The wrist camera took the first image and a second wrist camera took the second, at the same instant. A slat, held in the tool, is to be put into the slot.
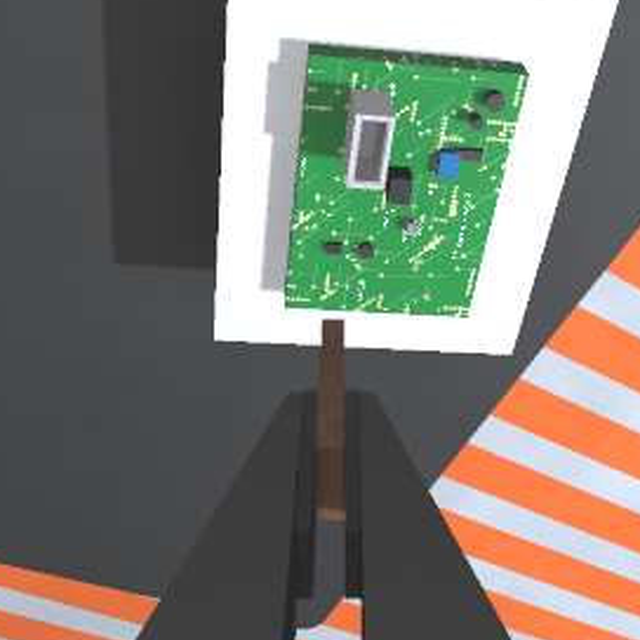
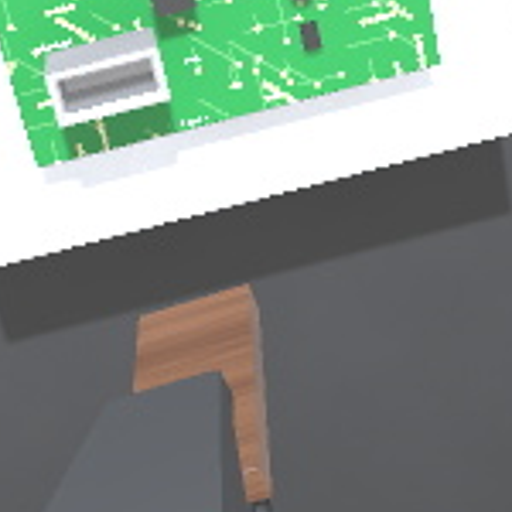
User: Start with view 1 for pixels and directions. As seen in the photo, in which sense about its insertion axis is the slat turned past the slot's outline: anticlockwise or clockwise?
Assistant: anticlockwise

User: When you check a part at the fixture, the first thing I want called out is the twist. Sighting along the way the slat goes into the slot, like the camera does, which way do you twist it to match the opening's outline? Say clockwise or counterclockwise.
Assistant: clockwise

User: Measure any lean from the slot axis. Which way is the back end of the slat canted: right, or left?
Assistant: It's canted left.

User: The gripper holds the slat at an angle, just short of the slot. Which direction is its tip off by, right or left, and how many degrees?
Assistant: Right, 3 degrees

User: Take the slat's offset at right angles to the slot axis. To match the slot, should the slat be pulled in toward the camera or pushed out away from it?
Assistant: Pulled in

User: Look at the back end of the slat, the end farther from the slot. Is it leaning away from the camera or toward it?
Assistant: Toward it

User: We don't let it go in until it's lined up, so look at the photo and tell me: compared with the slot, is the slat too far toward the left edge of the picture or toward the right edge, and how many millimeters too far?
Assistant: Toward the left edge, 14 mm
